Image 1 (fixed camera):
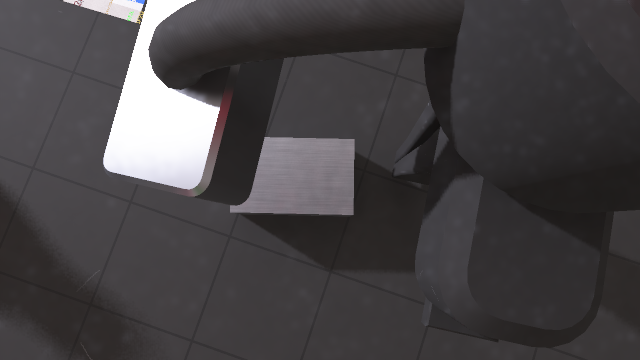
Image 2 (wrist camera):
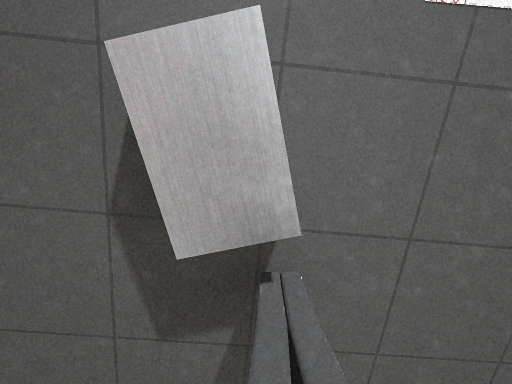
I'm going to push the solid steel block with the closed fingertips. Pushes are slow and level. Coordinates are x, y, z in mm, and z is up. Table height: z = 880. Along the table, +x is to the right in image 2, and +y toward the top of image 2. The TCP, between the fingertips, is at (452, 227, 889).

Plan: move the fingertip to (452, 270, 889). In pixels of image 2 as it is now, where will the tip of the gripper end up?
(281, 188)

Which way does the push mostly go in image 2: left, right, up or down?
up

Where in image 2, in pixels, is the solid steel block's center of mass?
(217, 139)

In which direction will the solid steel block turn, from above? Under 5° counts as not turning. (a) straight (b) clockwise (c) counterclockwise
c

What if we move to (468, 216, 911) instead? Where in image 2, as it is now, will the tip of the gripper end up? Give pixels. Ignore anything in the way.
(334, 363)
